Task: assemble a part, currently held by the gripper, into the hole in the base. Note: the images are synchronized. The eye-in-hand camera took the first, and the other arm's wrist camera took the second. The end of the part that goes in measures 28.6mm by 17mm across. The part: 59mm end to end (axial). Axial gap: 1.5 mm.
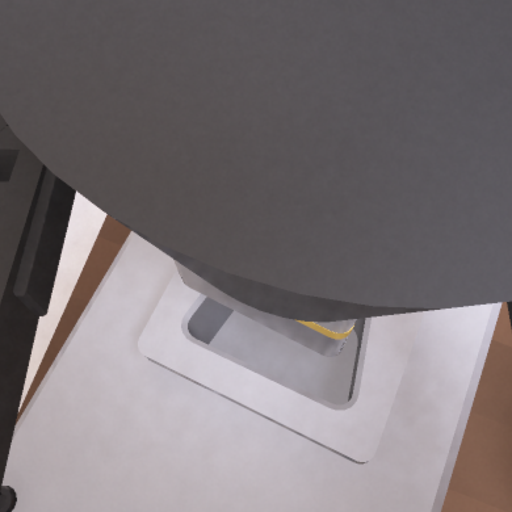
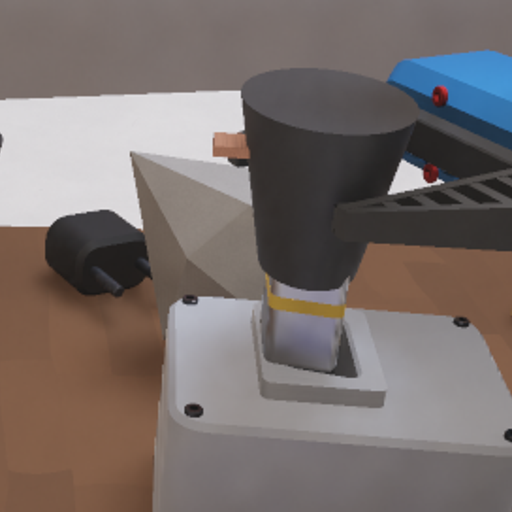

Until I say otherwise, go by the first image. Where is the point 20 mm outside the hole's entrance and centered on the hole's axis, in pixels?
[277, 281]
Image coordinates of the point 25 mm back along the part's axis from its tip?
[278, 216]
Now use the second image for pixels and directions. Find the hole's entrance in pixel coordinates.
[316, 344]
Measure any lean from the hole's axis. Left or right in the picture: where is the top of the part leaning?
Left
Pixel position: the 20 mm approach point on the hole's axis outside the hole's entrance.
[330, 270]
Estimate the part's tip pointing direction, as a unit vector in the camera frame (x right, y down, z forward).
[-0.05, 0.87, 0.49]
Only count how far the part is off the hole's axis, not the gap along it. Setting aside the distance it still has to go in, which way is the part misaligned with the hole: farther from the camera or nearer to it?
Nearer
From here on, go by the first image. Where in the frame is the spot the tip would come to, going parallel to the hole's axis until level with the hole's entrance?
[277, 279]
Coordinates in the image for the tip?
[277, 277]
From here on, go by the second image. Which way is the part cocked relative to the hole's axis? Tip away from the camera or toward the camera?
toward
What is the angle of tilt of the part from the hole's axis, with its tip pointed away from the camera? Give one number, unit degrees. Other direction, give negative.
-3
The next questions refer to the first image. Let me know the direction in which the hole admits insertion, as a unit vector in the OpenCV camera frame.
[0.08, 0.47, 0.88]
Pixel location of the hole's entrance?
[283, 319]
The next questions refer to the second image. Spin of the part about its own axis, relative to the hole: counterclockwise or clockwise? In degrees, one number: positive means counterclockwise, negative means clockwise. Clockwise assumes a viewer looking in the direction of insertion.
-2
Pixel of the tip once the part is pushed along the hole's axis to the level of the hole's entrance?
[294, 349]
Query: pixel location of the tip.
[295, 344]
